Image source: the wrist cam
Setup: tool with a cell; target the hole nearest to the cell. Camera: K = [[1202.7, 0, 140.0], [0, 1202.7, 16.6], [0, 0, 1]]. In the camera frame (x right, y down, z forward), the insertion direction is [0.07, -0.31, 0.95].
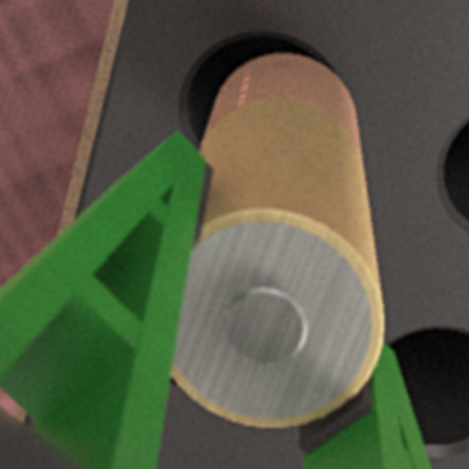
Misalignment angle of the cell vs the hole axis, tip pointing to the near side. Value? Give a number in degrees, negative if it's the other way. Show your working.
Tip at (284, 123)
50 mm back along its center line: (273, 243)
If it were straight, that would be at (306, 305)
The difference has a component of 61.4 px to the near side
At about 8.25 px/mm, that's 61.4 / 8.25 = 7.4 mm
Its back end leans asin(7.4 / 50) = 9° that way, so its tip points to the far side
=> -9
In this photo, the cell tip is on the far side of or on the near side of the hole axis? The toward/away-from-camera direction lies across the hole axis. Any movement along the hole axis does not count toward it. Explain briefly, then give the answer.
Tip at (284, 123), hole at (261, 109)
Gap along the axis ≈ 2.6 mm
Pushed straight in, it lands at (283, 116)
Its miss has a component of 8.9 px to the far side
Scale that way ≈ 6.2 px/mm
Offset = 8.9 / 6.2 = 1.4 mm
=> Far side
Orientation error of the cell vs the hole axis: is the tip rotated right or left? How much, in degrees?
Right, 3 degrees
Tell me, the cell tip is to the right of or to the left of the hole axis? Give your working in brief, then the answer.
Tip at (284, 123), hole at (261, 109)
Gap along the axis ≈ 2.6 mm
Pushed straight in, it lands at (283, 116)
Its miss has a component of 21.4 px right
Scale that way ≈ 6.73 px/mm
Offset = 21.4 / 6.73 = 3.2 mm
=> Right
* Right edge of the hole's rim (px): (335, 102)
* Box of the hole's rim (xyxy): [187, 39, 335, 176]
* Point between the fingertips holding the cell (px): (258, 265)
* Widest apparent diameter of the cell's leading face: 143 px
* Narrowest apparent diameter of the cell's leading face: 137 px
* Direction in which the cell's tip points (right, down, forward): [0.14, -0.17, 0.98]
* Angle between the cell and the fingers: 8 degrees
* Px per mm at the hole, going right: 6.7
